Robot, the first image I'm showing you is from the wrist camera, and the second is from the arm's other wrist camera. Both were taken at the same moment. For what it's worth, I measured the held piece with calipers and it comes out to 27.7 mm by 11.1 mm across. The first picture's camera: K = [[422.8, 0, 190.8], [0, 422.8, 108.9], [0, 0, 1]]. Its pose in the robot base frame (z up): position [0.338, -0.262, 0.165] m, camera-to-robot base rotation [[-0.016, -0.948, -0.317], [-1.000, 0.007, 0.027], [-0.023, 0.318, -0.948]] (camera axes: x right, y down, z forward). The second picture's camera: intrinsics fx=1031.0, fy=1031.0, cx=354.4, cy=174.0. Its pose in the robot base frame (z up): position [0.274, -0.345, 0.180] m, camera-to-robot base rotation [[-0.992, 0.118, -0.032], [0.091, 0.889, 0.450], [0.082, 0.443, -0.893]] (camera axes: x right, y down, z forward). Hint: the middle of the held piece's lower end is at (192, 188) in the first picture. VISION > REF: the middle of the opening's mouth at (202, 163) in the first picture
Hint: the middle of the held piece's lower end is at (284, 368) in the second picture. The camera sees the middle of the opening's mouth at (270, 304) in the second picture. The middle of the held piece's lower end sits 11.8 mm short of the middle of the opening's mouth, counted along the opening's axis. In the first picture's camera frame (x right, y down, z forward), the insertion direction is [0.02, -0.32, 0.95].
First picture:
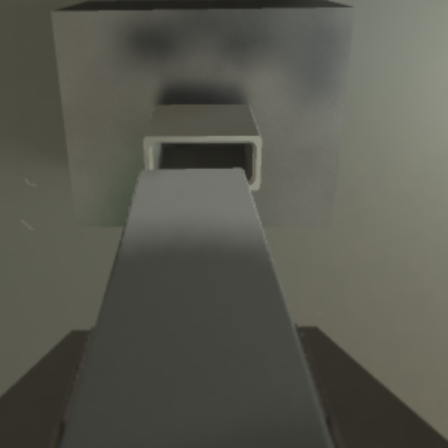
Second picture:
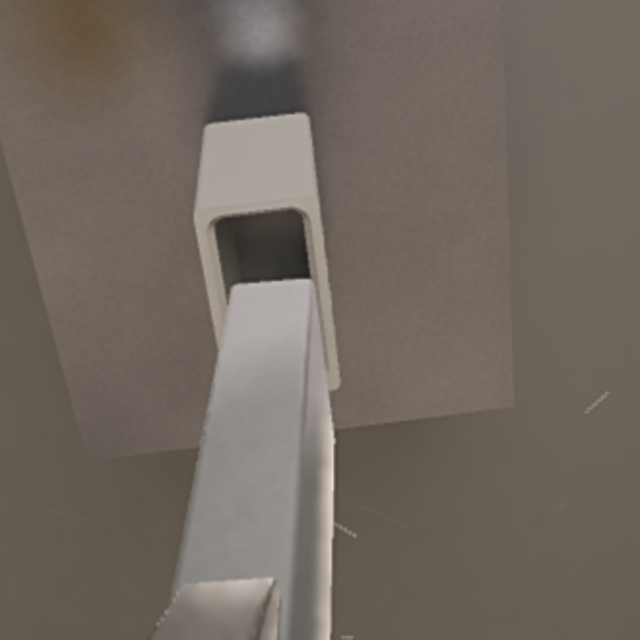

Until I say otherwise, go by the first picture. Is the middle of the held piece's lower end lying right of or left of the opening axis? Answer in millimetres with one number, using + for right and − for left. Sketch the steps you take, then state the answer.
Tip at (192, 188), opening at (202, 163)
Gap along the axis ≈ 11.8 mm
Pushed straight in, it lands at (192, 168)
Its miss has a component of 9.6 px left
Scale that way ≈ 3.4 px/mm
Offset = 9.6 / 3.4 = 2.8 mm
Answer: -2.8

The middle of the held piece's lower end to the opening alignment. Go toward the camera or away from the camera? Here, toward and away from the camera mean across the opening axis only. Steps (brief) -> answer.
The first picture: tip at (192, 188), opening at (202, 163)
The second picture: tip at (284, 368), opening at (270, 304)
Let g be the gap along the axis, d the offset away from the first picture's camera, and s the offset to the right in the first picture
s ≈ -2.8 mm
In the first picture it looks 6.5 mm out along the axis: 0.44 g + 0.9 d + 0.02 s = 6.5
In the second picture it looks 8.8 mm out along the axis: 0.55 g - 0.07 d - 0.83 s = 8.8
Solving: g = 12.0 mm, d = 1.4 mm
Answer: Toward

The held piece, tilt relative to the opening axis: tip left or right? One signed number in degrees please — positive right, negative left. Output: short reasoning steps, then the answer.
Tip at (192, 188)
50 mm back along its center line: (194, 327)
If it were straight, that would be at (185, 347)
The difference has a component of 8.7 px right
At about 6.47 px/mm, that's 8.7 / 6.47 = 1.3 mm
Its back end leans asin(1.3 / 50) = 1° that way, so its tip points left
Answer: -1

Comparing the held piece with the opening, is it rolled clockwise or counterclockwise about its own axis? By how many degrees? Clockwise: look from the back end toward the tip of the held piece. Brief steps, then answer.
Across its tip, its midline runs from (140, 189) to (243, 187)
Matched to the opening, that would run from (140, 189) to (243, 187)
So it's rolled about 0°
Answer: 0°

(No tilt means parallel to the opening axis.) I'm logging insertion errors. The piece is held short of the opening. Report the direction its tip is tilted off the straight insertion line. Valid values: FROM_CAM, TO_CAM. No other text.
FROM_CAM
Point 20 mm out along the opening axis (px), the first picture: (202, 199)
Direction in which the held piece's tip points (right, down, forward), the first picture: [0.00, -0.25, 0.97]
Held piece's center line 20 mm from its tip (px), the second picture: (275, 467)
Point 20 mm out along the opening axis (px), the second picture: (271, 390)
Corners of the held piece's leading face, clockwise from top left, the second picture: (230, 285), (313, 278), (334, 444), (257, 450)
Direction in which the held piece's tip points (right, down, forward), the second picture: [0.00, -0.42, 0.91]
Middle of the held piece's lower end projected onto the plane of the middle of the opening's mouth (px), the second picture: (282, 319)
